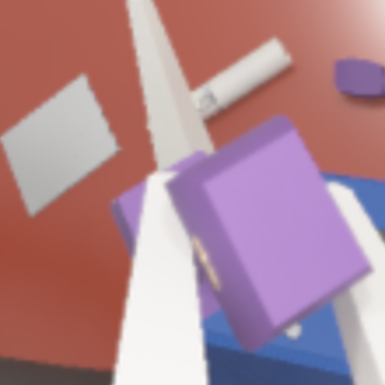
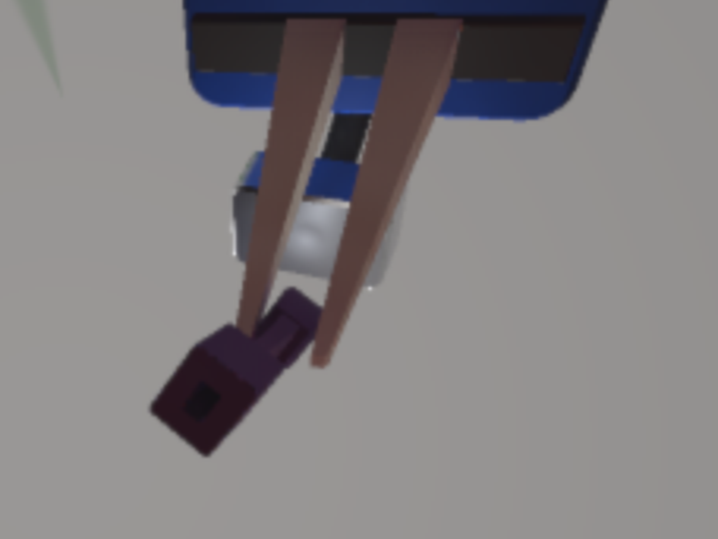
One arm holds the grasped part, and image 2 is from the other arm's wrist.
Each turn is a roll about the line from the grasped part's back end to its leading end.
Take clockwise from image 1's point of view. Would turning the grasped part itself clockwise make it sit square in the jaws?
Yes
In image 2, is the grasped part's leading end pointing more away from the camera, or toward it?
Toward
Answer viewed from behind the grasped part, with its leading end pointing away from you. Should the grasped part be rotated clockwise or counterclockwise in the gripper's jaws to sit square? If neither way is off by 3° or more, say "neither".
Clockwise
